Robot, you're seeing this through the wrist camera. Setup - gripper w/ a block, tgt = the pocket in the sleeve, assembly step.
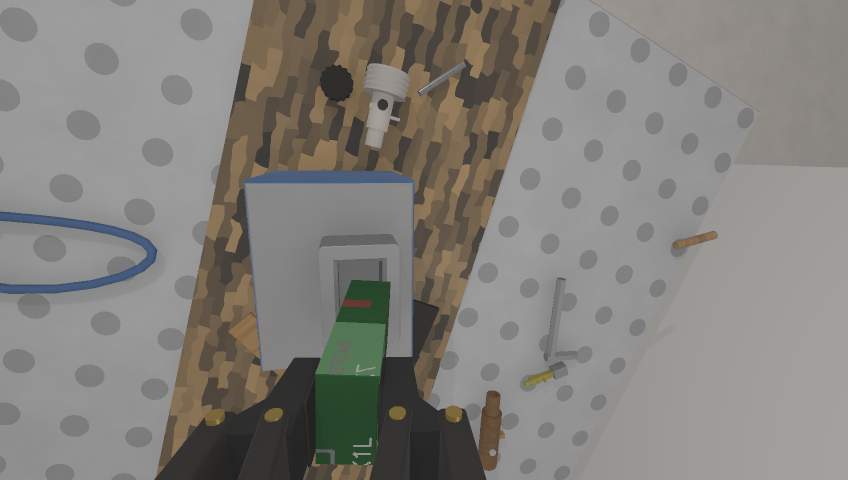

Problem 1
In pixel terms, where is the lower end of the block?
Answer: [370, 311]
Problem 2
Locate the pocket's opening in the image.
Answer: [361, 297]
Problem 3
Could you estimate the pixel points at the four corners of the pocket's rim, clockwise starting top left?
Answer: [337, 263], [382, 261], [383, 328], [340, 332]
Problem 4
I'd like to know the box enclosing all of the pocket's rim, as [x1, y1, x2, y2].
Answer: [337, 261, 383, 332]
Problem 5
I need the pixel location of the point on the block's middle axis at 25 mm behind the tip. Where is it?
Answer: [364, 336]
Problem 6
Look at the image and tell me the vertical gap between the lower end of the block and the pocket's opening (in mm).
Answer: 2.5
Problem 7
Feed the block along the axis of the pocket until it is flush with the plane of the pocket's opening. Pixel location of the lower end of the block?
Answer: [369, 309]
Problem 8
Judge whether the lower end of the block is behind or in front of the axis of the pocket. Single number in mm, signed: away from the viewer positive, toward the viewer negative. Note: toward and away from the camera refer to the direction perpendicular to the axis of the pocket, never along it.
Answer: 7.2
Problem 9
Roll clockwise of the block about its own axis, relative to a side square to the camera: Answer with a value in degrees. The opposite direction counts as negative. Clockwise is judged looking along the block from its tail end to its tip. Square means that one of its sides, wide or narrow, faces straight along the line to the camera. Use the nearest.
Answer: -9
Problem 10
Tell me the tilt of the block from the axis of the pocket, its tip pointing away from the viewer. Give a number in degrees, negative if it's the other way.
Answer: -1
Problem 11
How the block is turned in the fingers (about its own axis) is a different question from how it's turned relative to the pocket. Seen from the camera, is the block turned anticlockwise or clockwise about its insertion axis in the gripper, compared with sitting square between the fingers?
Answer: Clockwise
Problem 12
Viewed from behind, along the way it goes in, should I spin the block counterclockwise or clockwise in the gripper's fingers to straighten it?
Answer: counterclockwise
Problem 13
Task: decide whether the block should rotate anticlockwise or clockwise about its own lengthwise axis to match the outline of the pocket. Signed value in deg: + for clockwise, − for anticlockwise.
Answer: -3
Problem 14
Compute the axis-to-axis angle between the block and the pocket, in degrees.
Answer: 10
